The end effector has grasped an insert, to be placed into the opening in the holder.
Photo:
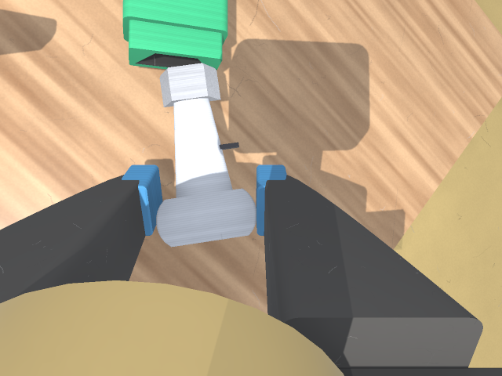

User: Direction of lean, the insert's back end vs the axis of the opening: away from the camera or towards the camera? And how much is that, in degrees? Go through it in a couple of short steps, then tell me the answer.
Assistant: If it were straight, the insert would be seen about 67° from end-on
It's seen about 69° from end-on
Its back end leans 69 - 67 = 2° away from the camera, so its leading end points towards the camera
So: 2° away
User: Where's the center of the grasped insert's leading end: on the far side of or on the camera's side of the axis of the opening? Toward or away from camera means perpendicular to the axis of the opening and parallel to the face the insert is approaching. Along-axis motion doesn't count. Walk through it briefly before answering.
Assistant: Leading end at (186, 68), opening at (175, 62)
Gap along the axis ≈ 3.8 mm
Pushed straight in, it lands at (186, 57)
Its miss has a component of 5.1 px towards the camera
Scale that way ≈ 1.21 px/mm
Offset = 5.1 / 1.21 = 4.2 mm
So: Camera's side
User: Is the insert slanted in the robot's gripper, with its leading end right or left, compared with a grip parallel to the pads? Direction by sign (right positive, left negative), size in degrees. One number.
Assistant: -8
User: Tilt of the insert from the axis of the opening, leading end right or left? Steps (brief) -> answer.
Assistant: Leading end at (186, 68)
50 mm back along its center line: (207, 211)
If it were straight, that would be at (185, 213)
The difference has a component of 21.5 px right
At about 2.99 px/mm, that's 21.5 / 2.99 = 7.2 mm
Its back end leans asin(7.2 / 50) = 8° that way, so its leading end points left
So: Left
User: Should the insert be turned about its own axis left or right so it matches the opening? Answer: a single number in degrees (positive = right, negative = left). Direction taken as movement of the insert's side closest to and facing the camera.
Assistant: +16
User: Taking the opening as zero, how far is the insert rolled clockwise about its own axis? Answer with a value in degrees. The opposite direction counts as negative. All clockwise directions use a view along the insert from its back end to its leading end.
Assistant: -16
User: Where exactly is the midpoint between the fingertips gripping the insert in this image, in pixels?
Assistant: (208, 187)
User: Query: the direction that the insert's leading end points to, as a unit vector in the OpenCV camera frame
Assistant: [-0.15, -0.99, 0.03]
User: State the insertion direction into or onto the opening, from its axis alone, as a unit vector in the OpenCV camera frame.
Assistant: [-0.01, -1.00, 0.08]
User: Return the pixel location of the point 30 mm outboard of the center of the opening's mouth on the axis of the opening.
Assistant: (174, 145)
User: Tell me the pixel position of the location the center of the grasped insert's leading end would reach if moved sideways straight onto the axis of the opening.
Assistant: (175, 72)
